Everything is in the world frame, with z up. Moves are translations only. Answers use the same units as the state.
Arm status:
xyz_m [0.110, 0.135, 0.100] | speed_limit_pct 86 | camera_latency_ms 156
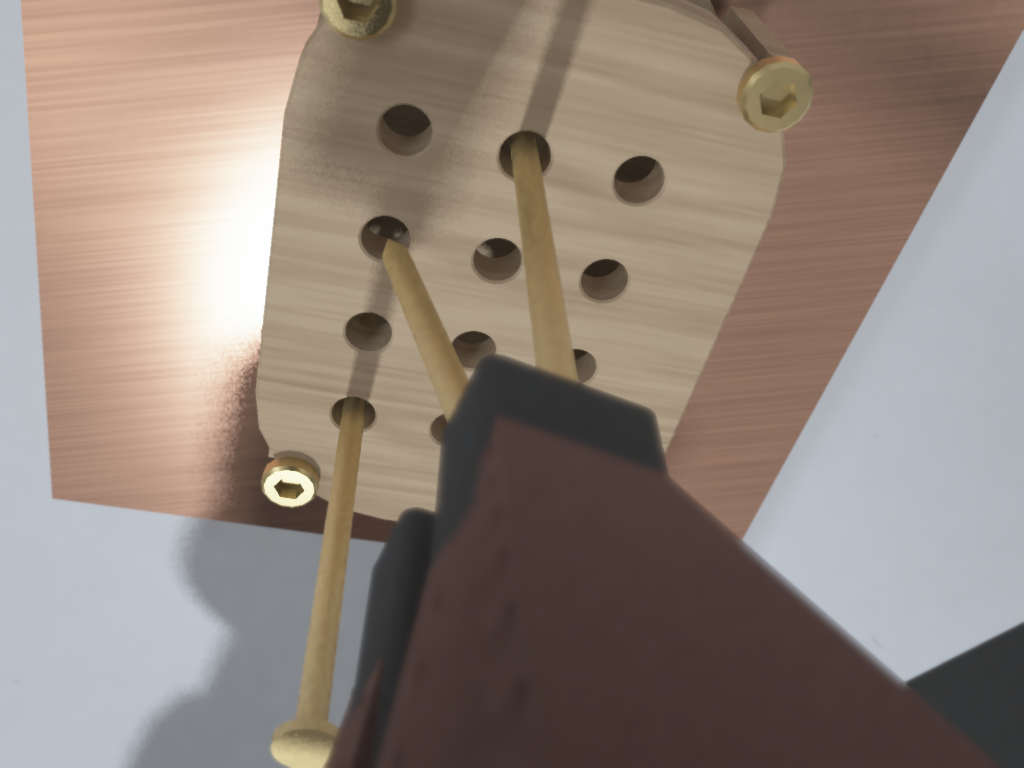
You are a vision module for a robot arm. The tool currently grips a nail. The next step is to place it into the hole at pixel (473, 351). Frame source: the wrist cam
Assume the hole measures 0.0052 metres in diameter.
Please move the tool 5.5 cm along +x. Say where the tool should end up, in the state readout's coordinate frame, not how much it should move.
[0.165, 0.135, 0.100]
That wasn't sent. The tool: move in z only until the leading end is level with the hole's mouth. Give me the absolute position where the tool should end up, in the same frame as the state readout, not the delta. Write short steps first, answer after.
Now at [0.110, 0.135, 0.100]
Move by [0.000, 0.000, -0.003]
x: 0.110 + 0.000 = 0.110
y: 0.135 + 0.000 = 0.135
z: 0.100 - 0.003 = 0.097
Final answer: [0.110, 0.135, 0.097]
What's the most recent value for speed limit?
86%
